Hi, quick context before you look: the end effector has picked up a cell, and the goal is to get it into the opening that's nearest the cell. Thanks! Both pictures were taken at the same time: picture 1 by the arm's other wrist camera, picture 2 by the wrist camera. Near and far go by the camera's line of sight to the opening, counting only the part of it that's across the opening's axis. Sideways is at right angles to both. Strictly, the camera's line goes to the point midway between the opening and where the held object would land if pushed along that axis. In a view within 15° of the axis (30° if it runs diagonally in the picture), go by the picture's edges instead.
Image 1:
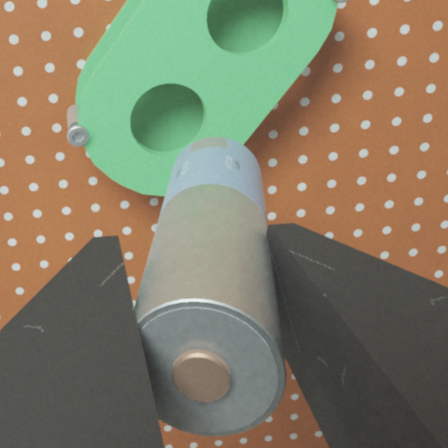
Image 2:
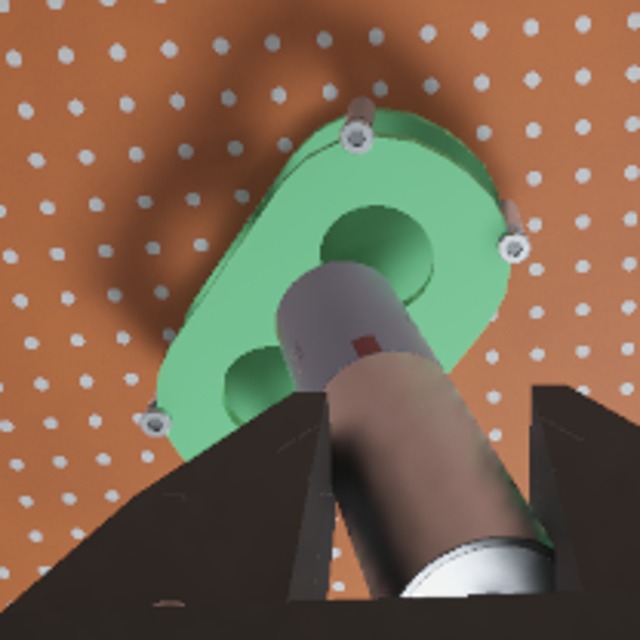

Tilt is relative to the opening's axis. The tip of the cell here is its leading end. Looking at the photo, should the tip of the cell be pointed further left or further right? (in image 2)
It should be pointed further right.
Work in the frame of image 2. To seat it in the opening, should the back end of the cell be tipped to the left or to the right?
left
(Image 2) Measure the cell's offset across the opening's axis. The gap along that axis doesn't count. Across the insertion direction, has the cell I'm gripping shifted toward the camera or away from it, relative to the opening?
It has shifted toward the camera.
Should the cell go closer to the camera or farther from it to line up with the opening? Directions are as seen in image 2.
Farther
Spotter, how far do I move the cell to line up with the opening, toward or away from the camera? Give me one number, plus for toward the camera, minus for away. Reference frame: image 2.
-1.9 mm
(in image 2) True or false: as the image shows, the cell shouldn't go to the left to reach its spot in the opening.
True
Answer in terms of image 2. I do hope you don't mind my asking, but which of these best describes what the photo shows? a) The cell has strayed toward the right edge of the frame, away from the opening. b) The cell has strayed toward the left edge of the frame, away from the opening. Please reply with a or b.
b
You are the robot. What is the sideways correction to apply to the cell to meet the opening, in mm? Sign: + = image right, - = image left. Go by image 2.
+4.9 mm
